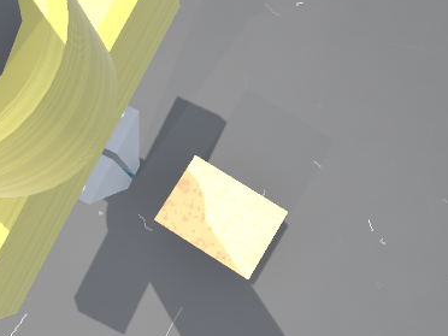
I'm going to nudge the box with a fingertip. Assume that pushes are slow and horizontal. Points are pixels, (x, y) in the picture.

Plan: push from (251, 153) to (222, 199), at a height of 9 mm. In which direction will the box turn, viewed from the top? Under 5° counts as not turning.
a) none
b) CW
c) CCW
c
